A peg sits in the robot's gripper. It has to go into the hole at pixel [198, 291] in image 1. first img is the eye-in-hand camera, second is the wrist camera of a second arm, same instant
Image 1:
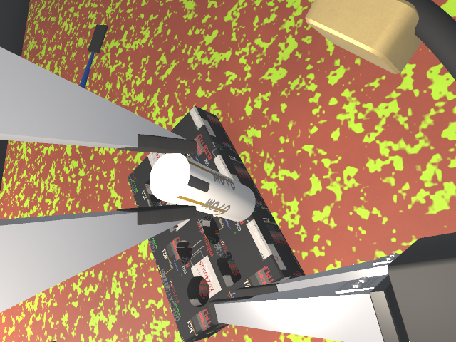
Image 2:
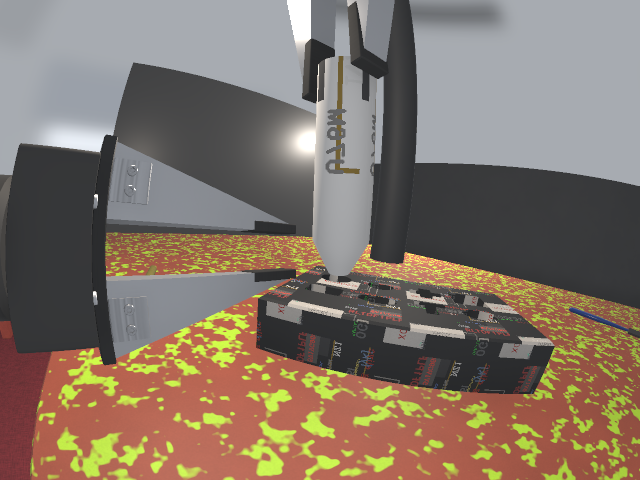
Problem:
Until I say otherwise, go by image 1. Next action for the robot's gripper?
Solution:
Tilt the peg's rear end 3 degrees down in the image and 9 degrees away from the camera, pivoting on its tip. Shift the peg 57.3 mm down in the image and 63.0 mm away from the camera. Then push it straight in.
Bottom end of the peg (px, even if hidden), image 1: [248, 206]
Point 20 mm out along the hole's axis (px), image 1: [179, 293]
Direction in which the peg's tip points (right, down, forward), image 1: [0.47, 0.25, 0.84]
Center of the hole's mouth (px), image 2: [336, 278]
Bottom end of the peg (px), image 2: [338, 271]
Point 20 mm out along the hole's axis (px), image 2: [340, 252]
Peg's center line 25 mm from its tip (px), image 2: [342, 210]
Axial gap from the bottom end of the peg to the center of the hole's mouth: 24.3 mm
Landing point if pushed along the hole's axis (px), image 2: [331, 325]
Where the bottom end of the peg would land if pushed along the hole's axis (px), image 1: [268, 210]
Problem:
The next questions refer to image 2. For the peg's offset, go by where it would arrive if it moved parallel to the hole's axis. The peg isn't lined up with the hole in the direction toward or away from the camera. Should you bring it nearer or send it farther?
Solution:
Farther
